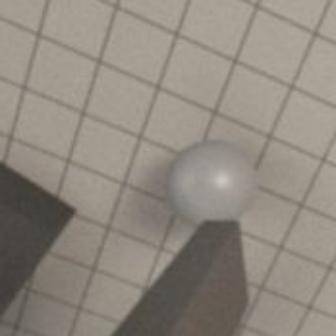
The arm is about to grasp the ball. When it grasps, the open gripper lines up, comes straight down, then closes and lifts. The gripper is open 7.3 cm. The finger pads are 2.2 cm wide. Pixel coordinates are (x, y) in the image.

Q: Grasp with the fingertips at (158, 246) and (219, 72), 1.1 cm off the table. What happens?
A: It's held firmly, and lifts cleanly.
